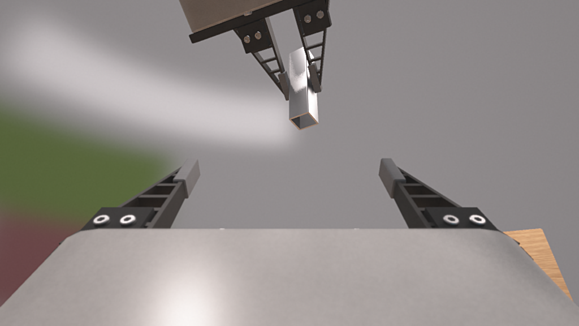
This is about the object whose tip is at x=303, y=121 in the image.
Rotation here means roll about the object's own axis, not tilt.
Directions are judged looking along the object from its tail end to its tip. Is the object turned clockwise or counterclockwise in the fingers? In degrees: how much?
10° clockwise
